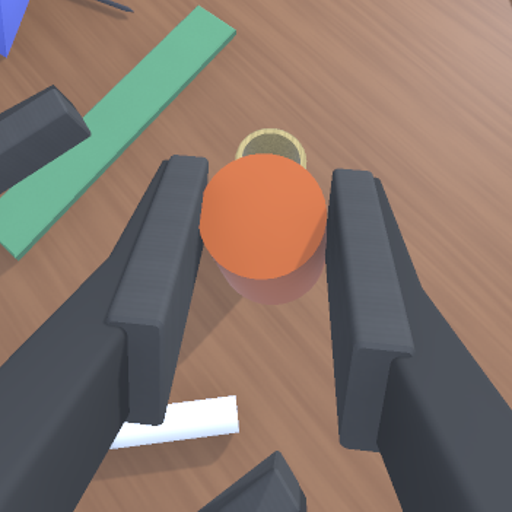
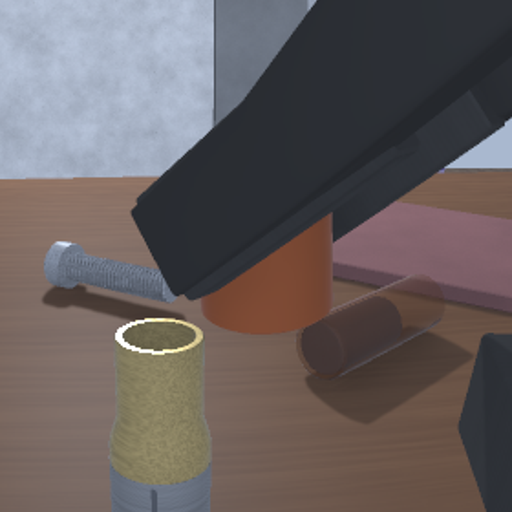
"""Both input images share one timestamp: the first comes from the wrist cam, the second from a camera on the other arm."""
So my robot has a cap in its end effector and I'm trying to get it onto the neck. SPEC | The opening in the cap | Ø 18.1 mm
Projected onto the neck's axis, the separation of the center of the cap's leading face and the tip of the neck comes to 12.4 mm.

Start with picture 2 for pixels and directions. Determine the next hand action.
Swing the cap's top 5° right and 4° away from the camera, pivoting on its lower end. Move the cap 19 mm left and 15 mm away from the camera. Then push it straight on.
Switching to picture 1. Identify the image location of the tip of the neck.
[270, 160]
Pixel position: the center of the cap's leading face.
[271, 247]
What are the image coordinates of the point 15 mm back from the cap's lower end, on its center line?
[265, 225]
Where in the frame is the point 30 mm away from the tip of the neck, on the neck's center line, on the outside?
[275, 103]
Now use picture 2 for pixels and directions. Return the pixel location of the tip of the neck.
[159, 335]
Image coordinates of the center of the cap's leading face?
[267, 304]
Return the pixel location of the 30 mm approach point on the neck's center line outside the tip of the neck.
[158, 181]
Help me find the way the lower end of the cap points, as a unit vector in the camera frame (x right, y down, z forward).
[0.09, 0.95, 0.31]
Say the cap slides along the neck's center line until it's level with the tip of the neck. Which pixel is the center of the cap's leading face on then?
[264, 370]
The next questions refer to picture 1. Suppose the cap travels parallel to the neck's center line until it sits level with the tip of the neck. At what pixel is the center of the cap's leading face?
[270, 261]
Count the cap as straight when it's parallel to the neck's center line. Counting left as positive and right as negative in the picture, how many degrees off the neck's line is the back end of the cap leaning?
6°
